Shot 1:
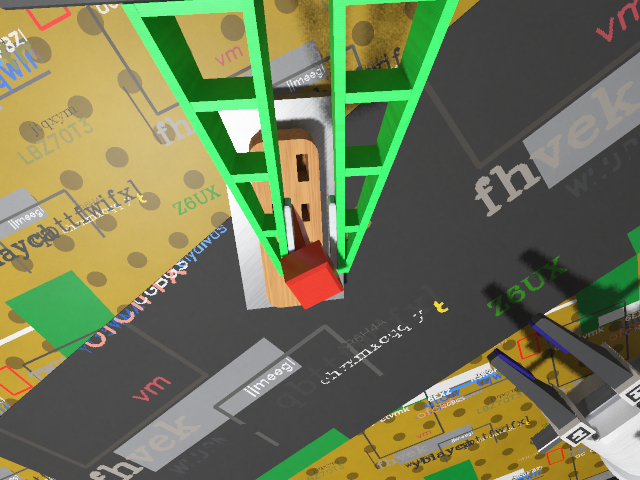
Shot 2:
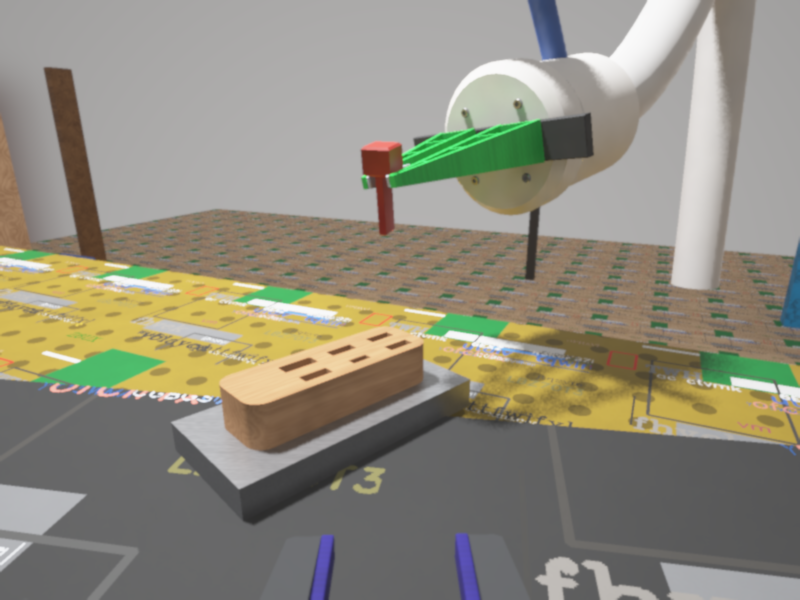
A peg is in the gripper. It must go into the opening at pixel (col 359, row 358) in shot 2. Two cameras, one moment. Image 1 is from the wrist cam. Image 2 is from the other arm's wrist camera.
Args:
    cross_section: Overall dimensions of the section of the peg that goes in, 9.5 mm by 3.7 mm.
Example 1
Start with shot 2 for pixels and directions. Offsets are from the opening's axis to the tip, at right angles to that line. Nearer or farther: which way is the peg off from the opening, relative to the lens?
Farther
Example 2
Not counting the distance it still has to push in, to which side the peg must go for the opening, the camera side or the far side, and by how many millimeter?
To the camera side, 23 mm.
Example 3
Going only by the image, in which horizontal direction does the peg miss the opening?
Rightward
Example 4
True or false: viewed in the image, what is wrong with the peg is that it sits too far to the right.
True
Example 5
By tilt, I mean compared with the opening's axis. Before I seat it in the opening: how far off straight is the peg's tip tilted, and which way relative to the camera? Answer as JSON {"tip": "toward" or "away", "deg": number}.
{"tip": "away", "deg": 9}
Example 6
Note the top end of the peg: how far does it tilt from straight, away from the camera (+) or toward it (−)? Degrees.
-9°
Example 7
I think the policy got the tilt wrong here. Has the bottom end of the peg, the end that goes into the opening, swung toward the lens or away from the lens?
away
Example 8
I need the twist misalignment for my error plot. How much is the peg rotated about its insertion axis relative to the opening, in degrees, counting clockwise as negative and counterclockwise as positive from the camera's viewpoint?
23°
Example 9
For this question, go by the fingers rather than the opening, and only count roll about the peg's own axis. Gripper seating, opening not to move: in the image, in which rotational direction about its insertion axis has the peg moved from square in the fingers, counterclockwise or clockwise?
Counterclockwise
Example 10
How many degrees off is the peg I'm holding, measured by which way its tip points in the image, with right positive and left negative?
3°
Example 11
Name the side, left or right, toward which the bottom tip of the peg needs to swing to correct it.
left
